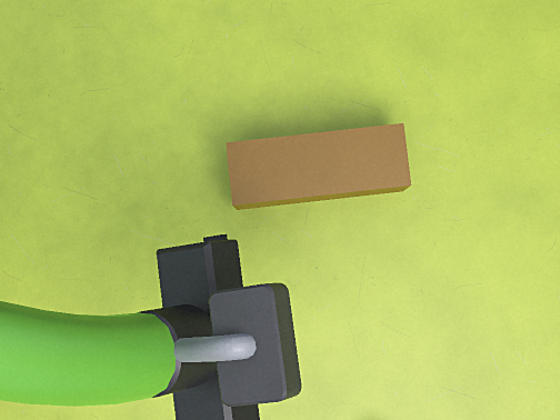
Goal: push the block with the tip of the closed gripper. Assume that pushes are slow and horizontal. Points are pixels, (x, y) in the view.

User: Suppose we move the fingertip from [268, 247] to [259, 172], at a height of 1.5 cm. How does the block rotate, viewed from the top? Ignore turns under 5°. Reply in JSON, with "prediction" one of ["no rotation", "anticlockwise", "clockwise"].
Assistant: {"prediction": "clockwise"}
